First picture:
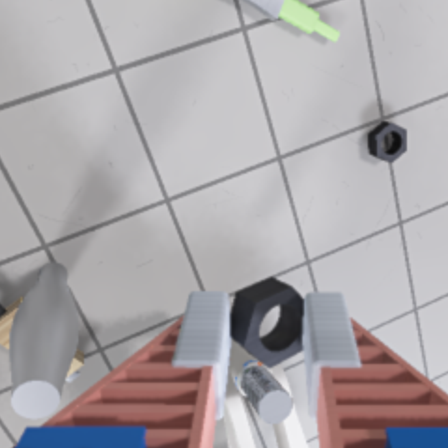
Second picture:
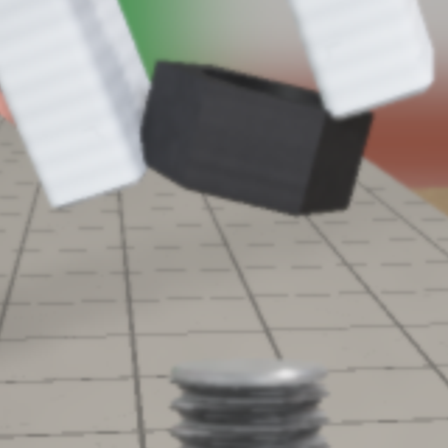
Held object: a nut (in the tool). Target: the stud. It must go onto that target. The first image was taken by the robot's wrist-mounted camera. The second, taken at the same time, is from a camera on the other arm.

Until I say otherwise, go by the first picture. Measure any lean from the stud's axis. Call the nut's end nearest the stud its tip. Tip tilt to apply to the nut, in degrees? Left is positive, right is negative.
-17°
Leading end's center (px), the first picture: [259, 315]
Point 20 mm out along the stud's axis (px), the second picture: [246, 36]
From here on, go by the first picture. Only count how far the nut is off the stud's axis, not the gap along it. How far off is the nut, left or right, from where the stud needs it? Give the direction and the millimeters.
7.5 mm left
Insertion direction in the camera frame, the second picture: [0.01, 1.00, 0.00]
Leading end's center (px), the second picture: [240, 185]
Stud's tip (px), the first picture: [275, 407]
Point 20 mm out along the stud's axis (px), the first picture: [301, 440]
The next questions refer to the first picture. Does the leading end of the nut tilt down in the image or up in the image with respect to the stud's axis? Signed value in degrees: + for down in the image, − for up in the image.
-9
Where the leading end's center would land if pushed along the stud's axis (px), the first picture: [246, 305]
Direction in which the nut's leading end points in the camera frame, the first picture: [-0.55, -0.29, 0.78]
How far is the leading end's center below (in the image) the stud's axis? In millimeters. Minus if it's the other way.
-27.5
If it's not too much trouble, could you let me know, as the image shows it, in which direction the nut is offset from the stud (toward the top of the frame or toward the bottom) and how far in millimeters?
Toward the top of the frame, 27.5 mm
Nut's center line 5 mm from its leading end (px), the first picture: [271, 322]
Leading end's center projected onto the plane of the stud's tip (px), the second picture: [241, 334]
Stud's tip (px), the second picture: [249, 365]
